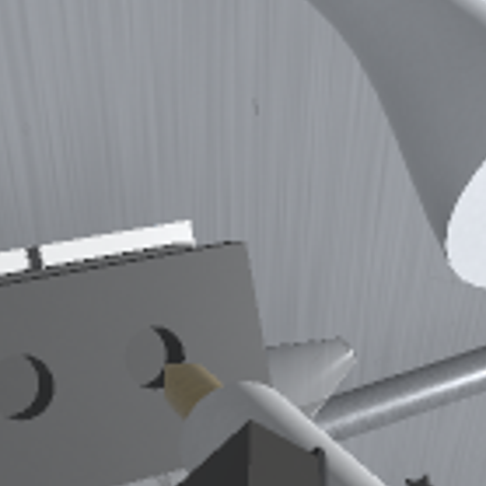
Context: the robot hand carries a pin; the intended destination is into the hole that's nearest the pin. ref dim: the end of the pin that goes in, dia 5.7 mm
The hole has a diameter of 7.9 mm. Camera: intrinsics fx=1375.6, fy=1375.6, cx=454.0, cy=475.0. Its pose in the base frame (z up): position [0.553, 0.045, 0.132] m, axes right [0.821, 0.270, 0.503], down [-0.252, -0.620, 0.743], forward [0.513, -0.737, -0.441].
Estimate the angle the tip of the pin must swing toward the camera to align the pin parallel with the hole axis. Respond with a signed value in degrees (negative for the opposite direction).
4

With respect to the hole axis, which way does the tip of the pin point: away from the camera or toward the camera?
Away

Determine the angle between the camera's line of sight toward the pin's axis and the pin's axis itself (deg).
22°

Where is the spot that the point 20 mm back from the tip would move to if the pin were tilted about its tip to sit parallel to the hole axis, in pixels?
[241, 378]

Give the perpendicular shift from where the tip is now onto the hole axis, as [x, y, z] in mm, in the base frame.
[3.0, -0.2, 0.2]

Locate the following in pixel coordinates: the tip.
[168, 366]

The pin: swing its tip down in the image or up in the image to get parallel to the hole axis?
Down

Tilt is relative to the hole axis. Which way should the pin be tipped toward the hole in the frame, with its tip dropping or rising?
dropping

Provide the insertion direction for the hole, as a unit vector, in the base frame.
[0.00, -0.68, -0.74]

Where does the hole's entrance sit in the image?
[154, 357]

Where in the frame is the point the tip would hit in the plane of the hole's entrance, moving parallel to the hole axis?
[131, 360]

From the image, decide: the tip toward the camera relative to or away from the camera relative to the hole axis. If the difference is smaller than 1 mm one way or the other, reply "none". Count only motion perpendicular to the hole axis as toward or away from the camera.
Toward

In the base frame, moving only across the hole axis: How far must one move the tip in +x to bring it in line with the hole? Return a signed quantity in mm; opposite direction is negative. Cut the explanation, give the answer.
3
